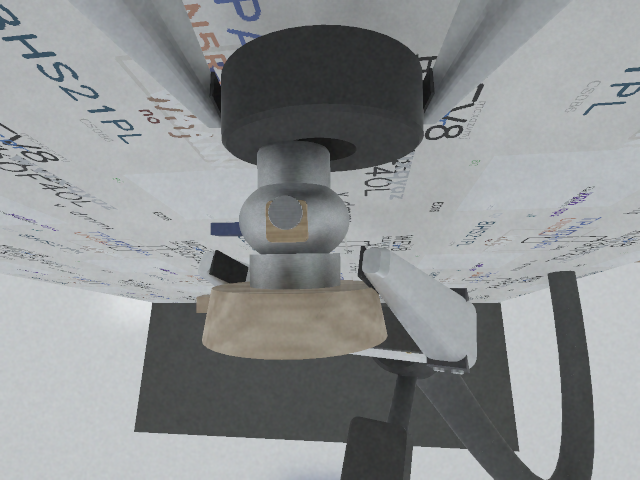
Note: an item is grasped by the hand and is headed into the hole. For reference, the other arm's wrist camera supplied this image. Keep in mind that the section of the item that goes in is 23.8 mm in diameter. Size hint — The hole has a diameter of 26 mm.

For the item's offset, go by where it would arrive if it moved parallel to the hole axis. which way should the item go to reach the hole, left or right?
right
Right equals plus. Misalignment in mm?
-8 mm
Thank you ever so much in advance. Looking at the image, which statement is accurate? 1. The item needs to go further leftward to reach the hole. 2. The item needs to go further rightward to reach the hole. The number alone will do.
2
